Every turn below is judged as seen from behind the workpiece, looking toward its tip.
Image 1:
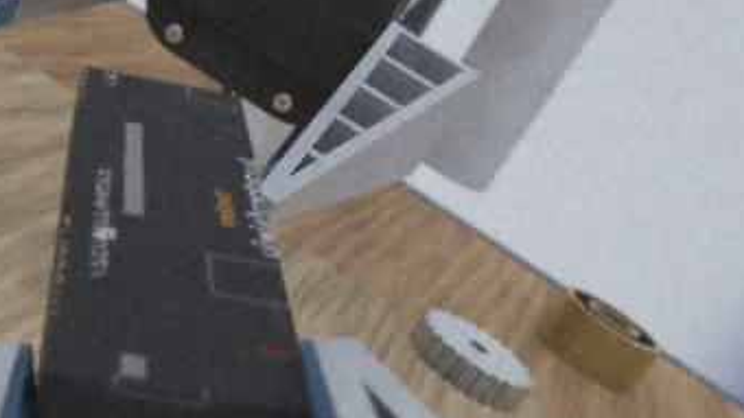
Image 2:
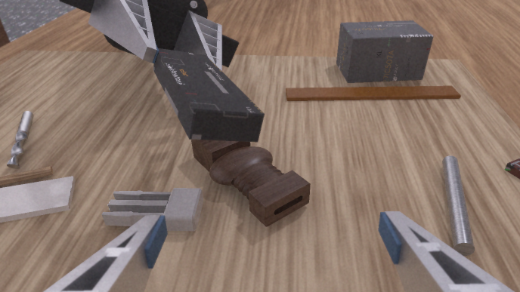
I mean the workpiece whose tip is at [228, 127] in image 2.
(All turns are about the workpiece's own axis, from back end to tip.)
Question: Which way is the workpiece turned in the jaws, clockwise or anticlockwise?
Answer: clockwise

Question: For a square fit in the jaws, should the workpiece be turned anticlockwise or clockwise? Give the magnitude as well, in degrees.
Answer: 13° anticlockwise
